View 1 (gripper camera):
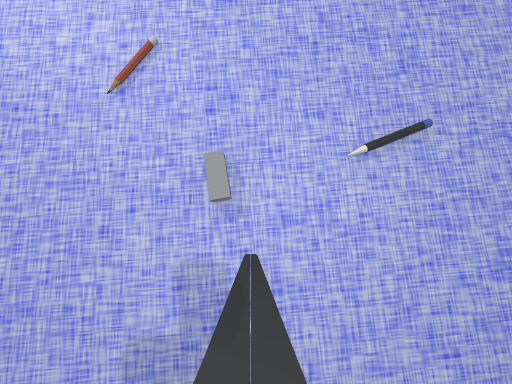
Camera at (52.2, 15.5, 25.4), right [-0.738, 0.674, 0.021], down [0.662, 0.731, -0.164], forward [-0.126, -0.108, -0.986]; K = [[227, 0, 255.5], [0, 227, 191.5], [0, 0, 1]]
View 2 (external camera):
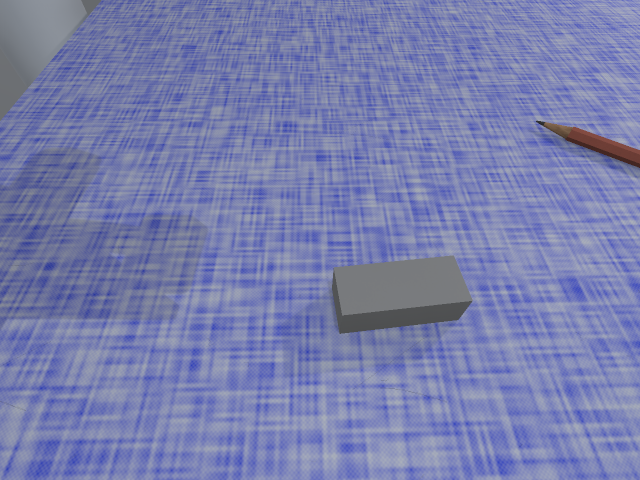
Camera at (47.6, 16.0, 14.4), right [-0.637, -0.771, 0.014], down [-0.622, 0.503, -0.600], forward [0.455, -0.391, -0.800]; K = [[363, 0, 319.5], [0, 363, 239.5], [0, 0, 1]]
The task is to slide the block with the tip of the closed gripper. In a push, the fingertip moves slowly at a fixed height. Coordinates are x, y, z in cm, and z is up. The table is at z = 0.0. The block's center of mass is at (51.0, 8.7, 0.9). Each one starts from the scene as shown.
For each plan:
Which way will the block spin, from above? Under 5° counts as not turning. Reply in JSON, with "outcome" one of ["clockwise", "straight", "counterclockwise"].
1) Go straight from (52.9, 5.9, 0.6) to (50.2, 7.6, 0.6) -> {"outcome": "clockwise"}
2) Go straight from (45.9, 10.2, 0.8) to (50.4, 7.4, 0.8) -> {"outcome": "counterclockwise"}
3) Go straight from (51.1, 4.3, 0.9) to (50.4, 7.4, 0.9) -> {"outcome": "clockwise"}
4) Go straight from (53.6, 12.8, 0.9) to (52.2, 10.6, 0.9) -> {"outcome": "straight"}
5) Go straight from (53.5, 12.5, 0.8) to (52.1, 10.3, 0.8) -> {"outcome": "straight"}
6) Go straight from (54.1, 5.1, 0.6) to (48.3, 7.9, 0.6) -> {"outcome": "clockwise"}
